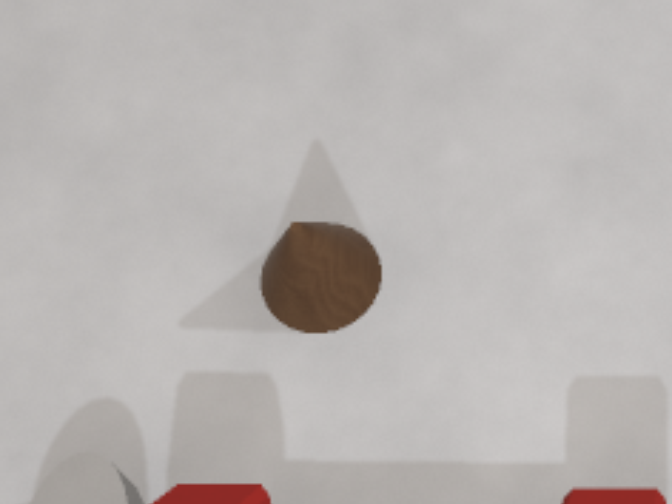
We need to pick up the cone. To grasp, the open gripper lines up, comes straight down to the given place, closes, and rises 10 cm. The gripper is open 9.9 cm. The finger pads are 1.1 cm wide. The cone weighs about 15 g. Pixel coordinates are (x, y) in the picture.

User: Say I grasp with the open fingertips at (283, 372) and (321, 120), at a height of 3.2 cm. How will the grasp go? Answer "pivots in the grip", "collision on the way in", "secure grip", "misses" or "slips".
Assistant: secure grip
